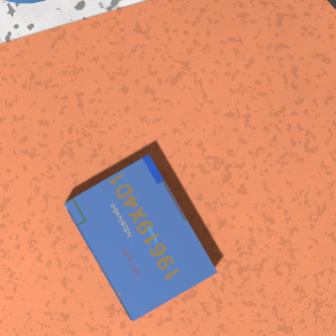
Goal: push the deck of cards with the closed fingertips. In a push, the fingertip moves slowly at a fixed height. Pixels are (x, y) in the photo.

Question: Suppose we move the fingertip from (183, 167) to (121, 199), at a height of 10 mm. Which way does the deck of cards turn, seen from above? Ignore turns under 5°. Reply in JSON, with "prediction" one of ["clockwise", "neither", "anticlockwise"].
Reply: {"prediction": "anticlockwise"}
